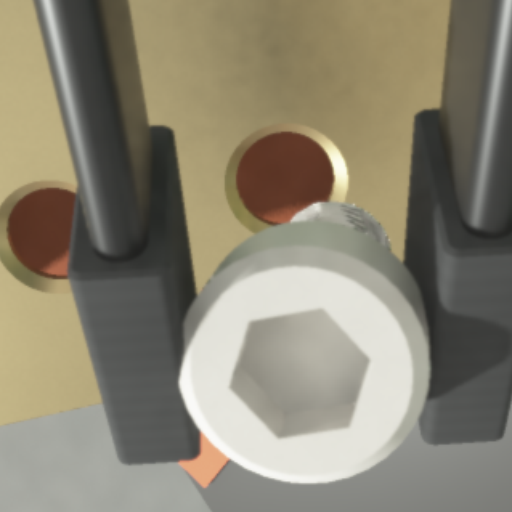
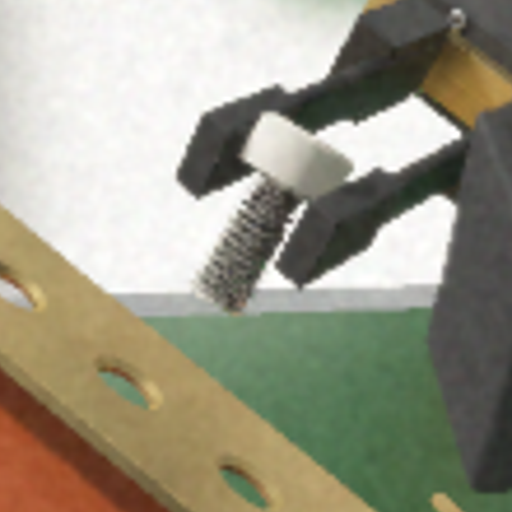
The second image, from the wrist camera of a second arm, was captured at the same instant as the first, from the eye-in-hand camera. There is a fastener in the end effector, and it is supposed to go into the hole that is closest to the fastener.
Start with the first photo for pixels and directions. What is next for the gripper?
Tilt the fastener's rear end 8° right and 9° farther from the camera, pivoting on its tip. Move the fastener 5.5 mm left and 1.1 mm closer to the camera. Then slide it straight in.
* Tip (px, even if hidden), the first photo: (335, 256)
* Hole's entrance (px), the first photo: (286, 183)
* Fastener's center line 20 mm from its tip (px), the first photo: (322, 298)
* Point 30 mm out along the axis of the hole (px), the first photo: (294, 251)
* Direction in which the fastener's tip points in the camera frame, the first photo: [0.12, -0.32, 0.94]
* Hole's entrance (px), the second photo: (129, 381)
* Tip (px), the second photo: (214, 301)
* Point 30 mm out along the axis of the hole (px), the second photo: (195, 290)
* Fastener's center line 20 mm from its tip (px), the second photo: (257, 229)
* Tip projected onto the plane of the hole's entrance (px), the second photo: (143, 396)
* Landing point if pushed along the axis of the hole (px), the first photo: (320, 184)
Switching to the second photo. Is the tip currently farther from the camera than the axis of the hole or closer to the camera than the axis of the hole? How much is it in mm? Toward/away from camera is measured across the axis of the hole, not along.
2.2 mm closer
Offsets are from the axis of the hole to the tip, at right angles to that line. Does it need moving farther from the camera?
Yes.
